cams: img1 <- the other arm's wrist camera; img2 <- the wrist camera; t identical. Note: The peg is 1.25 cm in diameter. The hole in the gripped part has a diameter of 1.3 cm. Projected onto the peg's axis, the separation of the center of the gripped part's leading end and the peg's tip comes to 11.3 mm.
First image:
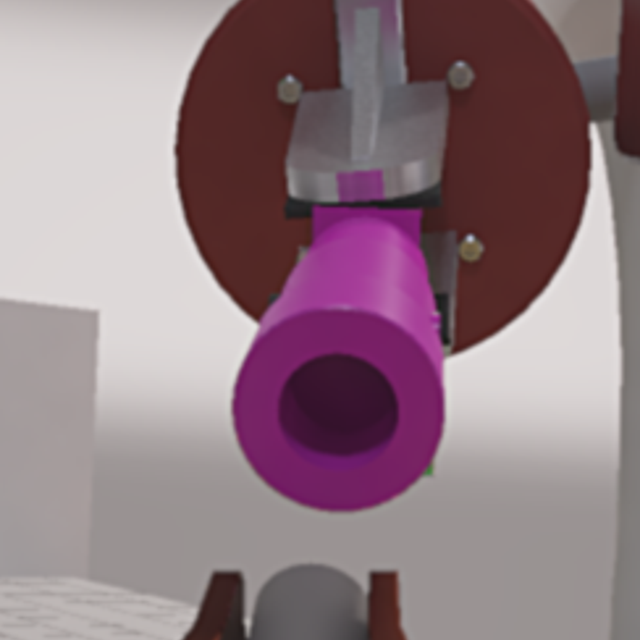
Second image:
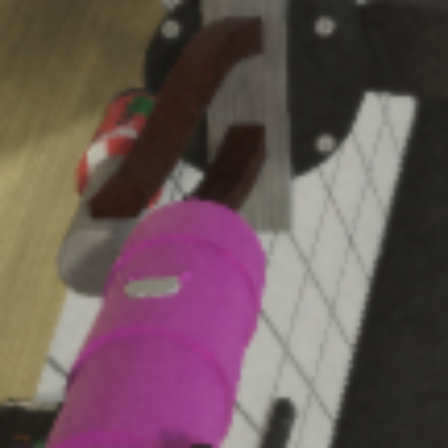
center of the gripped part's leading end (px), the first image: (338, 412)
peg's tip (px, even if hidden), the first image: (313, 610)
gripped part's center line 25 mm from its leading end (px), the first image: (350, 353)
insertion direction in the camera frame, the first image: [-0.04, 0.49, -0.87]
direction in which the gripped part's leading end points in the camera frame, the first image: [-0.03, 0.40, -0.92]
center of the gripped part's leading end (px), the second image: (193, 267)
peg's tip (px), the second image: (91, 265)
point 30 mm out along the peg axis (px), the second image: (69, 339)
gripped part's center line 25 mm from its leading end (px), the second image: (171, 333)
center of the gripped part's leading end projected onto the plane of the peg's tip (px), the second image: (195, 244)
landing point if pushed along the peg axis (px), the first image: (331, 456)
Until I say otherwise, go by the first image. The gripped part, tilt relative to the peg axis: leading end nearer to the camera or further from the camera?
nearer
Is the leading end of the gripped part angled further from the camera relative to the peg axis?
no
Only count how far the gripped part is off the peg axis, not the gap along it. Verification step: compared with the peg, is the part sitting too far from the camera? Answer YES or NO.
NO
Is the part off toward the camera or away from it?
toward
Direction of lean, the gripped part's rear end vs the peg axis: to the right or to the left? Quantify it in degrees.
1° right
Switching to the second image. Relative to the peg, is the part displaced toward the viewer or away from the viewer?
Toward the viewer
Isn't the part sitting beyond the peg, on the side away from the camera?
No
